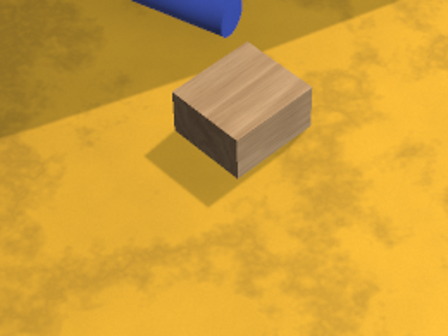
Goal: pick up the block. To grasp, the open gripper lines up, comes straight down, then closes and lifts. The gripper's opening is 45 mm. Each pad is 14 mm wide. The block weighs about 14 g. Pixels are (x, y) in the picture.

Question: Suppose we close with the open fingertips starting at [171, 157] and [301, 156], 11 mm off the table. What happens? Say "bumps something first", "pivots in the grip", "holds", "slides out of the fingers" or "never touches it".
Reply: slides out of the fingers
